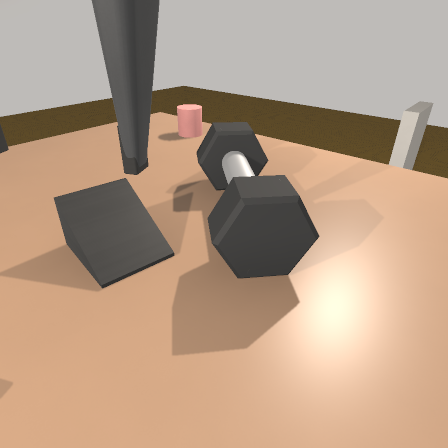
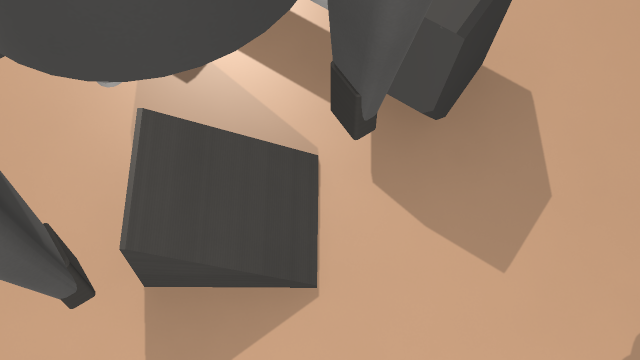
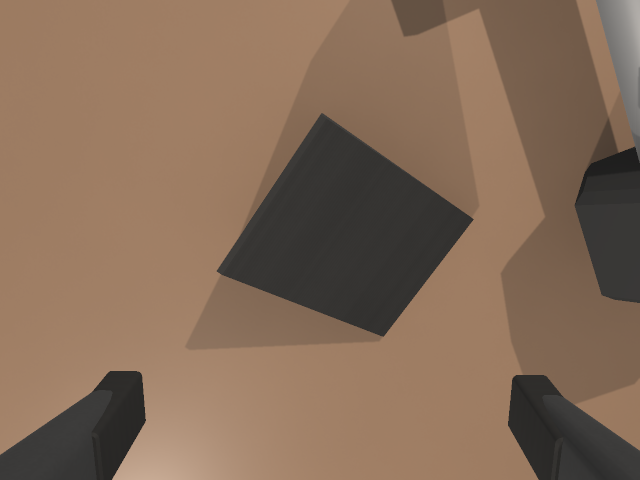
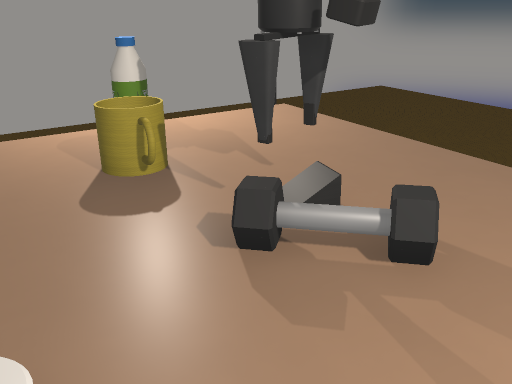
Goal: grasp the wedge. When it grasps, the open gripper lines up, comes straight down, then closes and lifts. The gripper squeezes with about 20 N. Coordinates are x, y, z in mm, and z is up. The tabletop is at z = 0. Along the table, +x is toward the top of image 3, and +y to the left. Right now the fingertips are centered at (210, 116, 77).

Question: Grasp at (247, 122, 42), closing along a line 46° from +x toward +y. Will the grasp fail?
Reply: Yes
